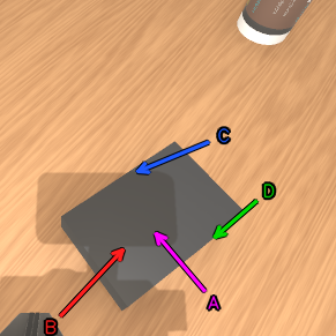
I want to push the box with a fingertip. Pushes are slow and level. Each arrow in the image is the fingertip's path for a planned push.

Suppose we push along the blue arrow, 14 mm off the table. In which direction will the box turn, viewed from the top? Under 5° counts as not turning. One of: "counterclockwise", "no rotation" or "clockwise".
counterclockwise
